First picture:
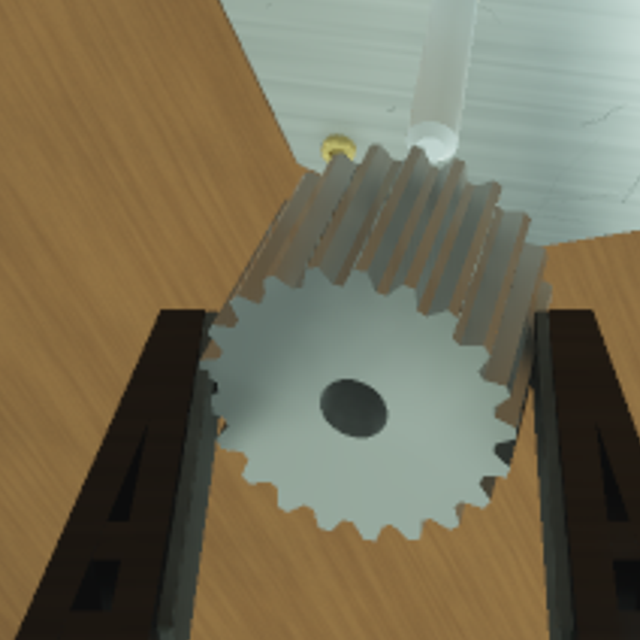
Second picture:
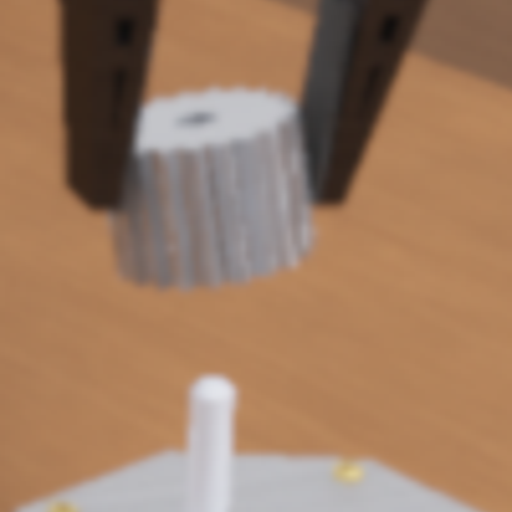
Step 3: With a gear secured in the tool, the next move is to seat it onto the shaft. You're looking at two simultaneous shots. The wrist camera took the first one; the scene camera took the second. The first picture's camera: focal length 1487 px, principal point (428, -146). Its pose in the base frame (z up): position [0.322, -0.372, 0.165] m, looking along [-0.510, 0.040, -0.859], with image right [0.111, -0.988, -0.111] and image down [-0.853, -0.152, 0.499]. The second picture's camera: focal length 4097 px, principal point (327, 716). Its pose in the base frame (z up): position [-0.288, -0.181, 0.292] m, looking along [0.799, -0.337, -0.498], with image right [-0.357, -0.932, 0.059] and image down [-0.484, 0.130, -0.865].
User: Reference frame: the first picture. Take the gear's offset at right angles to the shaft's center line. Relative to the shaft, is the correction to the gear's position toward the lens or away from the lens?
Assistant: Away from the lens
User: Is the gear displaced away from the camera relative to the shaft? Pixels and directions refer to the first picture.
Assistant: No
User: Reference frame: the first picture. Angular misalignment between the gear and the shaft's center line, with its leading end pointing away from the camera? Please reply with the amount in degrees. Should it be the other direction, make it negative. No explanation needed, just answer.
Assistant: +9
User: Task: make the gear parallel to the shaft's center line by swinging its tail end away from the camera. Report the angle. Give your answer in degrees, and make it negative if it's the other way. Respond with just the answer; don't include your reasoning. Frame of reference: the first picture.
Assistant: +9
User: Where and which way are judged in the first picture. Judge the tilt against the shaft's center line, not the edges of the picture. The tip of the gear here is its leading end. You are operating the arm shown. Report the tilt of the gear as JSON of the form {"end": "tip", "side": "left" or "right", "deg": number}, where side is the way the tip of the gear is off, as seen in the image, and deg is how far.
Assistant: {"end": "tip", "side": "right", "deg": 8}
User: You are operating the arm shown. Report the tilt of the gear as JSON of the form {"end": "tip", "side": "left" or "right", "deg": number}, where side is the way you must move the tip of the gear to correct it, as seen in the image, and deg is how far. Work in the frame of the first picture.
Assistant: {"end": "tip", "side": "left", "deg": 8}
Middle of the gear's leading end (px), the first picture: (409, 271)
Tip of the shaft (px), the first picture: (430, 149)
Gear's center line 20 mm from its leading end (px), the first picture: (354, 407)
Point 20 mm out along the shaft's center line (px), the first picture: (408, 285)
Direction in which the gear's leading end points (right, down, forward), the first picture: [0.23, -0.33, 0.91]
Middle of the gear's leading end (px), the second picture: (216, 257)
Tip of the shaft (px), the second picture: (212, 382)
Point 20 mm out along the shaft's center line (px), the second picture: (219, 254)
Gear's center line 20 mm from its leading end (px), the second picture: (196, 121)
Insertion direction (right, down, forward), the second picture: [-0.06, 0.87, 0.50]
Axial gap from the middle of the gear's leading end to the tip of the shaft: 19.1 mm
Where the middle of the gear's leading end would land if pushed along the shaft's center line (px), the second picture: (210, 379)
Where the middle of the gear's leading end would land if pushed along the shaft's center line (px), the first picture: (431, 142)
